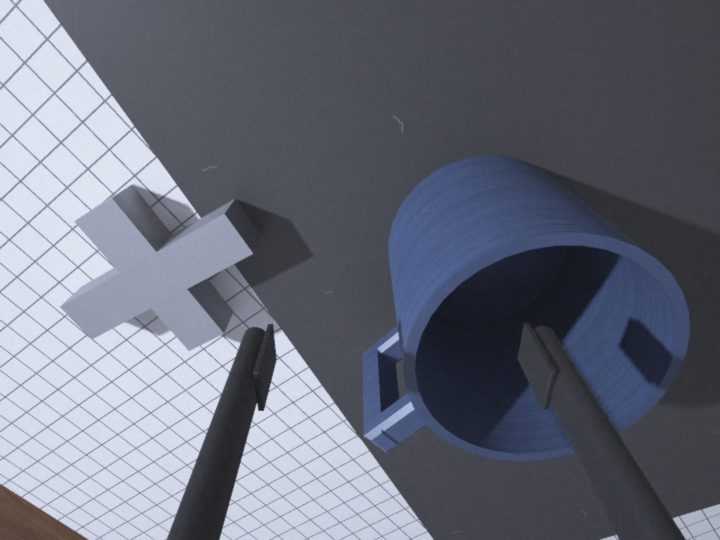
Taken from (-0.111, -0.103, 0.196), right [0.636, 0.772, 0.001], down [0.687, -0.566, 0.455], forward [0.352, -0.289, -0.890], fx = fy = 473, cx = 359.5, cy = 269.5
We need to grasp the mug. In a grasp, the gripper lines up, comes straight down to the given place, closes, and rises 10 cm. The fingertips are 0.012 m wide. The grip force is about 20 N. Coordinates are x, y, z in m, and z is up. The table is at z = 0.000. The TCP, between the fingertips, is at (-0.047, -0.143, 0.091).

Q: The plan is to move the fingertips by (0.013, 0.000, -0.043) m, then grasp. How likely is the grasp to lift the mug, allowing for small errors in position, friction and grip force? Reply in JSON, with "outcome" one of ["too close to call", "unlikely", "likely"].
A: {"outcome": "likely"}

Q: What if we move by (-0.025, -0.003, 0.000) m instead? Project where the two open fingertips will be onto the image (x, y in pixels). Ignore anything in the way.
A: (198, 286) and (459, 285)

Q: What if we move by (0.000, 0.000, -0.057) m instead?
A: (299, 252) and (475, 251)

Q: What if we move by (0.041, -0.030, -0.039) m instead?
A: (308, 389) and (476, 389)
